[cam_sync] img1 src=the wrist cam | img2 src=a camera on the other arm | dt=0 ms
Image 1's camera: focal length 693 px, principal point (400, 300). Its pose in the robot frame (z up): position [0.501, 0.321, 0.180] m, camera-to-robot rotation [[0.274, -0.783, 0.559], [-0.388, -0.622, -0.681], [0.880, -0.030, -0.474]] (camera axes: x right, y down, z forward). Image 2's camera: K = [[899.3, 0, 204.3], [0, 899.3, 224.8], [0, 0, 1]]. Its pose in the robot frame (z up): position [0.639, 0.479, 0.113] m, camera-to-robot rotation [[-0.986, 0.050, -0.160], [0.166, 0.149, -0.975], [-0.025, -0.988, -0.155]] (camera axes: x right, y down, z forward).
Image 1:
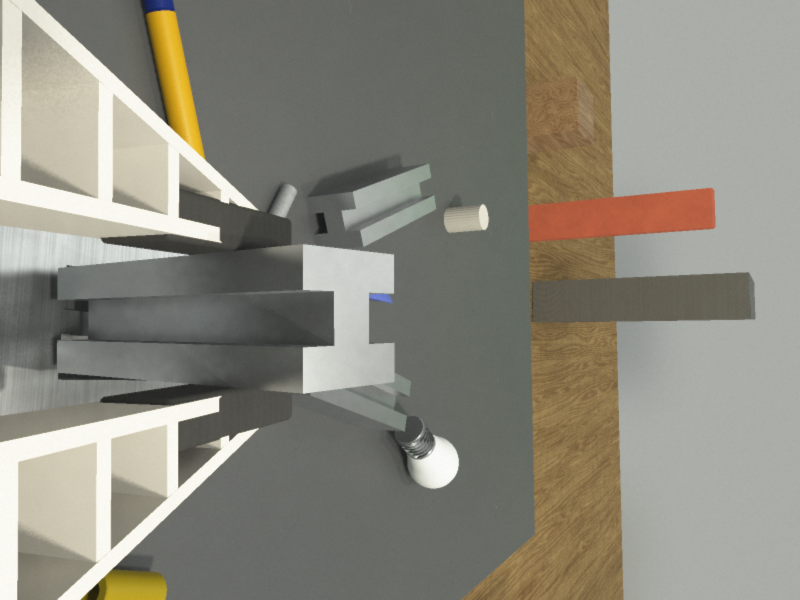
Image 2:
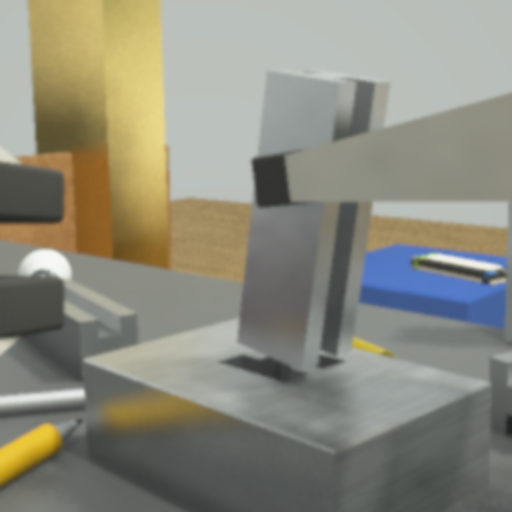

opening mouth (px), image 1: (110, 326)
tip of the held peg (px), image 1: (106, 319)
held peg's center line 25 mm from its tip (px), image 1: (167, 319)
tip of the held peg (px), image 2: (294, 347)
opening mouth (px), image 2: (281, 361)
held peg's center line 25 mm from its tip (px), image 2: (304, 266)
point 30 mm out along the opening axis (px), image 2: (280, 263)
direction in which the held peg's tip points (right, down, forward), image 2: [-0.09, 0.96, 0.25]
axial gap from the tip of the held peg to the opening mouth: 6.0 mm
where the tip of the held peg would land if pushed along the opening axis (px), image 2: (294, 366)
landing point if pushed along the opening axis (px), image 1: (90, 320)

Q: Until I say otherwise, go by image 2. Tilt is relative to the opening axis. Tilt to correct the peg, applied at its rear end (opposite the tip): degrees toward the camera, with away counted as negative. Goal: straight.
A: -5°

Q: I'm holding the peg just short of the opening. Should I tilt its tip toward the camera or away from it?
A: Toward the camera.

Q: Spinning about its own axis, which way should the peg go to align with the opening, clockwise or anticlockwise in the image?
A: It should go clockwise.

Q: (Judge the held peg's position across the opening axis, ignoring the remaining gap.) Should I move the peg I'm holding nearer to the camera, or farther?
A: I should move it farther.

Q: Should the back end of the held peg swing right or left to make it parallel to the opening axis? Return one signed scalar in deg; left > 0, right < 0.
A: 7
